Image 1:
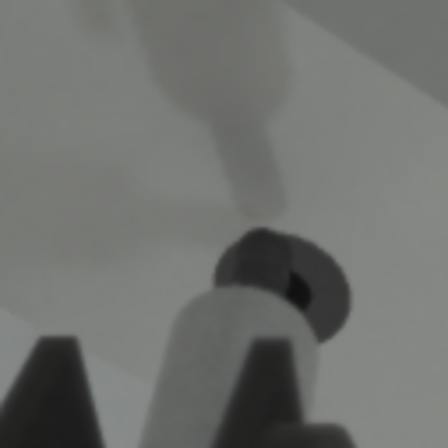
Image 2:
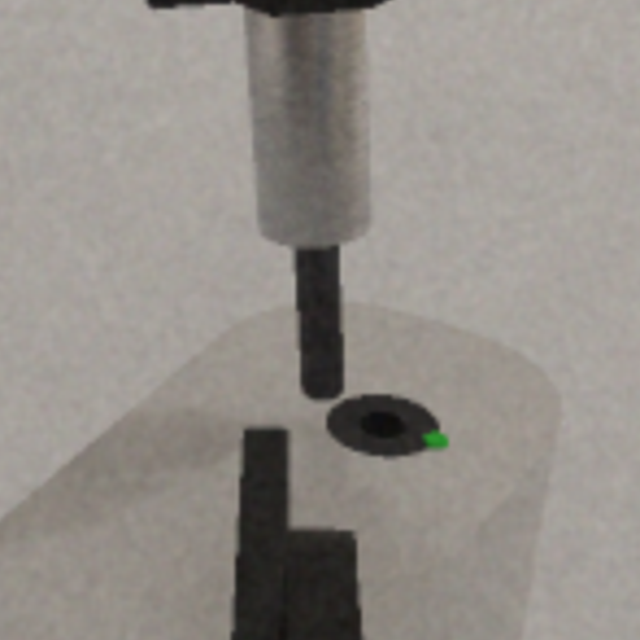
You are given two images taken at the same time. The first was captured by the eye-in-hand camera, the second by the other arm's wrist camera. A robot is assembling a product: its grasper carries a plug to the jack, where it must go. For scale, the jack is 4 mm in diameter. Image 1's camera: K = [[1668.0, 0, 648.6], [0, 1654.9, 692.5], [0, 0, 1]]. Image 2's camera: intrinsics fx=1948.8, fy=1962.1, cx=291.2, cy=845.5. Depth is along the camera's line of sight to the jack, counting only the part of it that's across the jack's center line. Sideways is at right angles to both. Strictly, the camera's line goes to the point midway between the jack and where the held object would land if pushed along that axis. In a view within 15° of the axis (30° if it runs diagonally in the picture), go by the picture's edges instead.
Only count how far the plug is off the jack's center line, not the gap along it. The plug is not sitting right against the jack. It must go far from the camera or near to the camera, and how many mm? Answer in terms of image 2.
Far from the camera, by 0.9 mm.
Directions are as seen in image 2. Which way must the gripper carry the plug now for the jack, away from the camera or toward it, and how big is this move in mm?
Away from the camera, 0.9 mm.
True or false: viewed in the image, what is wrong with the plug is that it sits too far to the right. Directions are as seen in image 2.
False
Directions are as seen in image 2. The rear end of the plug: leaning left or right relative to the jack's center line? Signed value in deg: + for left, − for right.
7
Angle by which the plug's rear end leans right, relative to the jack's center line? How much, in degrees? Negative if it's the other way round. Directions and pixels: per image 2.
-7
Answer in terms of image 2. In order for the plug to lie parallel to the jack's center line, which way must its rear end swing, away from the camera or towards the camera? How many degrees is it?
towards, 4 degrees
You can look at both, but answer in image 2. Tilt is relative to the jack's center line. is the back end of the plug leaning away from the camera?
yes
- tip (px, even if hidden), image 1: [265, 249]
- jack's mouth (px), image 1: [282, 292]
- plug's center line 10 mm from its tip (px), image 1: [250, 321]
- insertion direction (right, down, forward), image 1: [0.01, -0.72, 0.69]
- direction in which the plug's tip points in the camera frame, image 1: [-0.08, -0.65, 0.76]
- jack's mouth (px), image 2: [383, 425]
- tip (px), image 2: [323, 395]
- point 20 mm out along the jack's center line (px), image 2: [407, 191]
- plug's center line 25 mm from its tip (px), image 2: [307, 76]
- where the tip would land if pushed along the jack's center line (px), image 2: [321, 425]
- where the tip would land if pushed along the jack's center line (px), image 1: [272, 226]
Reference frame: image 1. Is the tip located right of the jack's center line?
no
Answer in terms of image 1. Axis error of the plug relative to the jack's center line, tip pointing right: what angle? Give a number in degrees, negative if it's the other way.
-3
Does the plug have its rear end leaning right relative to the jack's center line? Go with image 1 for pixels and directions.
yes
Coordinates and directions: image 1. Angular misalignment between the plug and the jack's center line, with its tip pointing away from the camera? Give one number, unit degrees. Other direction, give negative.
8
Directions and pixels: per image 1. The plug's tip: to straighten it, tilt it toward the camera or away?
Toward, by 8°.
